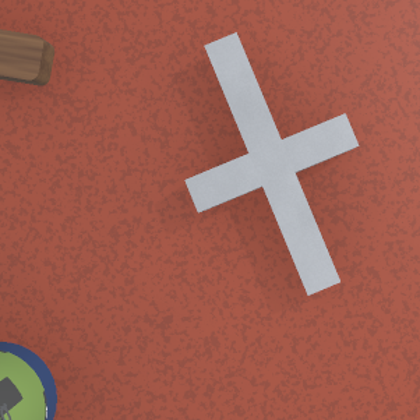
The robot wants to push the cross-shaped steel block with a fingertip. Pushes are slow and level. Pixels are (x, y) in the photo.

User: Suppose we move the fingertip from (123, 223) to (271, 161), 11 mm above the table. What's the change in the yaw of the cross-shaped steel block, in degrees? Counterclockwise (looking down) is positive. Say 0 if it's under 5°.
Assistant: 0
